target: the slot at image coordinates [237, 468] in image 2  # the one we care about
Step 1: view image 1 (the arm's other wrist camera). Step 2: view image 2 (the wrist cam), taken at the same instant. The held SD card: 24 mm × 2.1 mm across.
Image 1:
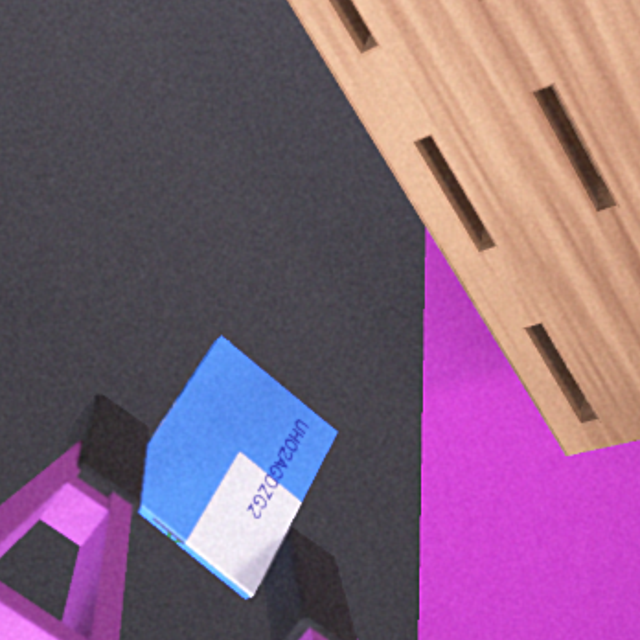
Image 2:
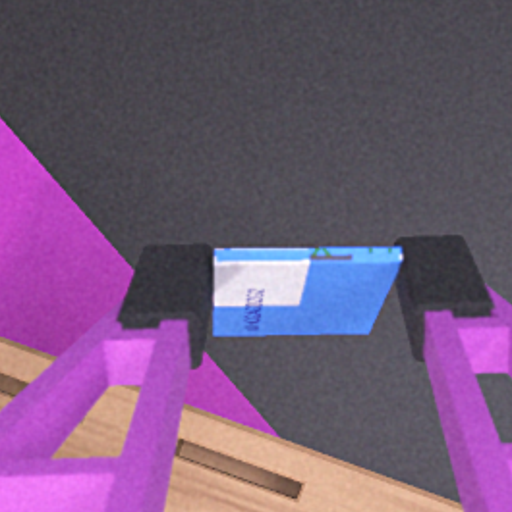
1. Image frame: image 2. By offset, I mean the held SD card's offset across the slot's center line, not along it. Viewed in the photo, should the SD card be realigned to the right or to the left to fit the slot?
Left
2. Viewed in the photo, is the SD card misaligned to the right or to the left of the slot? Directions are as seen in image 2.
Right
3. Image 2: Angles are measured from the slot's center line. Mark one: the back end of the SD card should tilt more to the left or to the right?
left
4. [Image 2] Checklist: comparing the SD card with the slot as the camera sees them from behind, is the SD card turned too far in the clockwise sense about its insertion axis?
No
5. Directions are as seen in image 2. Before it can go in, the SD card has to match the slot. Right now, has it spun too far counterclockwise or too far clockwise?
counterclockwise
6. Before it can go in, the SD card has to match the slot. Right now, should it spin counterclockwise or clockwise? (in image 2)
clockwise
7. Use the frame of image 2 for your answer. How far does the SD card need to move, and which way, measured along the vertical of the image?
22 mm toward the bottom
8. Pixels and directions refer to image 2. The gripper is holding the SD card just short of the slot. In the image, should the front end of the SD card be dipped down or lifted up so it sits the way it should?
up
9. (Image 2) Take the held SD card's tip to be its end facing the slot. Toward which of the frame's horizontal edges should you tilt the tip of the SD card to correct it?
Toward the top edge
